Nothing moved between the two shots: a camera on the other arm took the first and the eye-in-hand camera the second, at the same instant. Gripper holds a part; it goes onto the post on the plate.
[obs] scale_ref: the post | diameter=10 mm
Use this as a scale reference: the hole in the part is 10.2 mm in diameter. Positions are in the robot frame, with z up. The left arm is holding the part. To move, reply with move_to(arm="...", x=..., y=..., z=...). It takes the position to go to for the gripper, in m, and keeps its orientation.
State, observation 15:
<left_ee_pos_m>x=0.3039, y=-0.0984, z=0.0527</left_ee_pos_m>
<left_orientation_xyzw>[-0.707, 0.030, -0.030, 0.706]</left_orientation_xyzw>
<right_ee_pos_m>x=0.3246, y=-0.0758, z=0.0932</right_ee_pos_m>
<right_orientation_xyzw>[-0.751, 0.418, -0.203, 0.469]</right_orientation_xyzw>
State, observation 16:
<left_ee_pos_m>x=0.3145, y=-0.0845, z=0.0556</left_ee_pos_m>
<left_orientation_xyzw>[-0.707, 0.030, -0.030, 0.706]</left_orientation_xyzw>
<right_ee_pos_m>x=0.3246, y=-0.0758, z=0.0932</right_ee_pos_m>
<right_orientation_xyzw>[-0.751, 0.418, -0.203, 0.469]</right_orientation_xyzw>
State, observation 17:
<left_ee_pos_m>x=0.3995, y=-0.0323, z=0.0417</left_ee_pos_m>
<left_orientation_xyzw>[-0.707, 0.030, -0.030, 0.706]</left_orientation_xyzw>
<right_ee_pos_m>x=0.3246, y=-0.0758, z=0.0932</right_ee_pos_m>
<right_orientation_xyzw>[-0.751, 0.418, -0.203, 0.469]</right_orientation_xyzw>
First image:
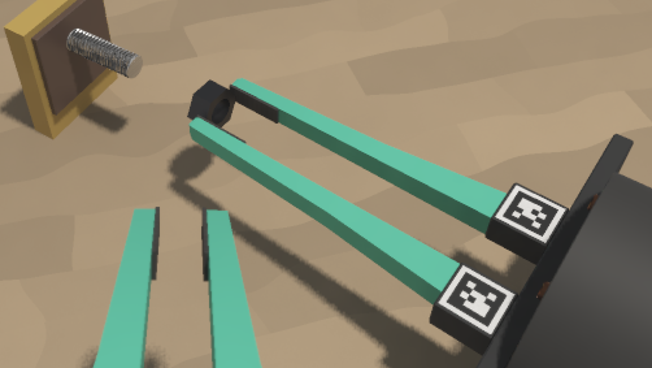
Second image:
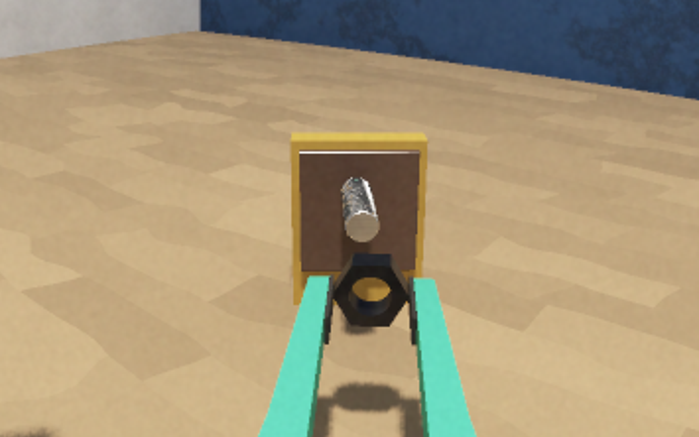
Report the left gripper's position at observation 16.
x=0.3145, y=-0.0845, z=0.0556

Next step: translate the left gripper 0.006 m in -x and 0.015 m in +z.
move_to(arm="left", x=0.3935, y=-0.0323, z=0.0567)
